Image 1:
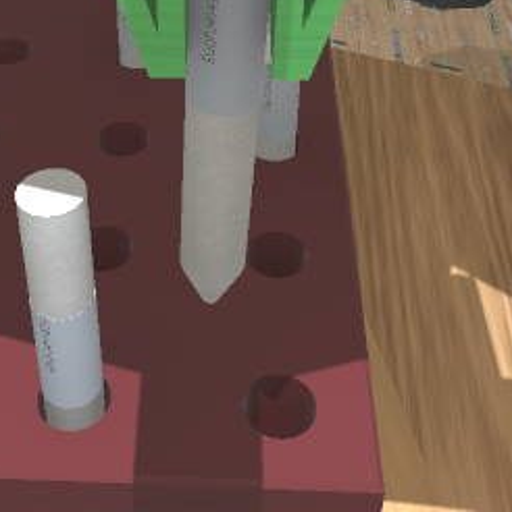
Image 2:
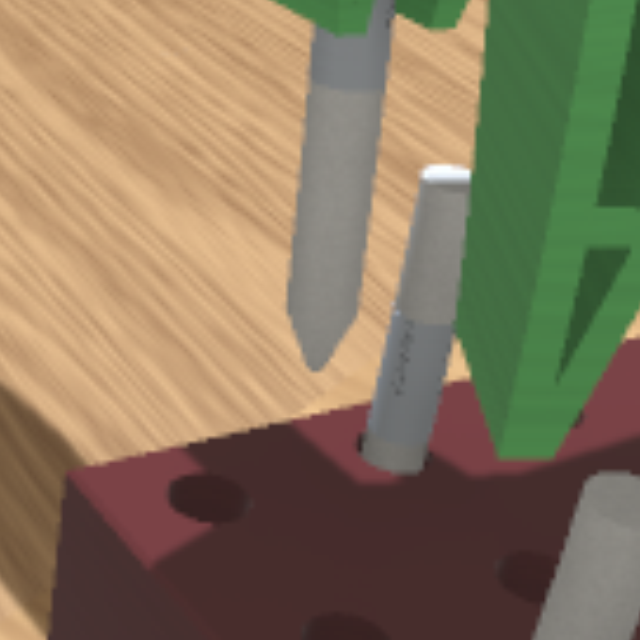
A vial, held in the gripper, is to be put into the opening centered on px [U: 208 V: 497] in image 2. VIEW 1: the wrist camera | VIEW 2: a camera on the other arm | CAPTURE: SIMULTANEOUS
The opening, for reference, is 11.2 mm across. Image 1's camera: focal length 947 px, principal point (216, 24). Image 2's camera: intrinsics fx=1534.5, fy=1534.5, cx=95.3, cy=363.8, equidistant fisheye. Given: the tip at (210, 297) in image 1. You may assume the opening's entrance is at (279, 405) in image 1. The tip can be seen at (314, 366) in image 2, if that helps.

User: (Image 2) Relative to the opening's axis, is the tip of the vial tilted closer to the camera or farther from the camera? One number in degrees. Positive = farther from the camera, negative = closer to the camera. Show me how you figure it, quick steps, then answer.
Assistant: Tip at (314, 366)
30 mm back along its center line: (340, 144)
If it were straight, that would be at (356, 148)
The difference has a component of 1.6 px farther from the camera
At about 3.08 px/mm, that's 1.6 / 3.08 = 0.5 mm
Its back end leans asin(0.5 / 30) = 1° that way, so its tip points closer to the camera
Answer: -1
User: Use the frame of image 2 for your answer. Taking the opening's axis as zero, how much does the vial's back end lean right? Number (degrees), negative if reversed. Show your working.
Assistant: Tip at (314, 366)
30 mm back along its center line: (340, 144)
If it were straight, that would be at (356, 148)
The difference has a component of 16.2 px left
At about 8.49 px/mm, that's 16.2 / 8.49 = 1.9 mm
Its back end leans asin(1.9 / 30) = 4° that way, so its tip points right
Answer: -4
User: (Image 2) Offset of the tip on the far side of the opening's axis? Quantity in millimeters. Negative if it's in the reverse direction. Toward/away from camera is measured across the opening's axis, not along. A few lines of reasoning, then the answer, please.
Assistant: Image 2: tip at (314, 366), opening at (208, 497)
Image 1: tip at (210, 297), opening at (279, 405)
Let g be the gap along the axis, d the offset away from image 2's camera, and s the offset to the right in image 2
s ≈ 10.4 mm
In image 2 it looks 18.5 mm out along the axis: 0.82 g + 0.57 d - 0.02 s = 18.5
In image 1 it looks 13.5 mm out along the axis: 0.59 g - 0.67 d + 0.46 s = 13.5
Solving: g = 19.8 mm, d = 4.4 mm
Answer: 4.4
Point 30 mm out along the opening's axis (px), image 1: (289, 265)
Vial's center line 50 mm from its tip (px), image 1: (228, 11)
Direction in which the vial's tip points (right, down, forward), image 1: [-0.04, 0.82, 0.58]
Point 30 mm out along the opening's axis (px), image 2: (242, 296)
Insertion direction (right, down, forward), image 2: [-0.10, 0.85, 0.51]
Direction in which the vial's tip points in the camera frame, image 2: [-0.04, 0.87, 0.49]
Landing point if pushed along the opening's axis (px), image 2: (289, 493)
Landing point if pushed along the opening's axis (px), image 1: (209, 385)
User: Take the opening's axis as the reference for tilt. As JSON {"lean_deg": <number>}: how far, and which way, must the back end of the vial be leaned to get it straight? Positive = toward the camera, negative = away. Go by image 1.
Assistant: {"lean_deg": -3}
